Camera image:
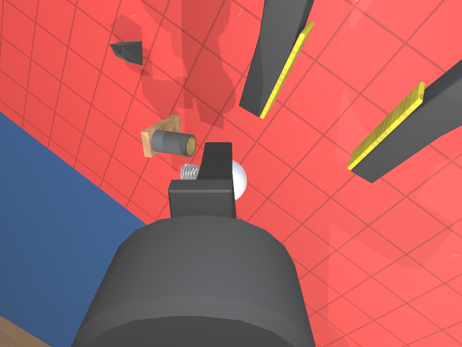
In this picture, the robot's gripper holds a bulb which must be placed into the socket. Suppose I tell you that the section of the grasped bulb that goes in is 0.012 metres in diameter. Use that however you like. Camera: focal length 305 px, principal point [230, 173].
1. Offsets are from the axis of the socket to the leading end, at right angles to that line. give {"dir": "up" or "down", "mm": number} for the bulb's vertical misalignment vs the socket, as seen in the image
{"dir": "down", "mm": 17.5}
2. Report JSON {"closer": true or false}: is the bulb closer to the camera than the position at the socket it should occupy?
{"closer": true}
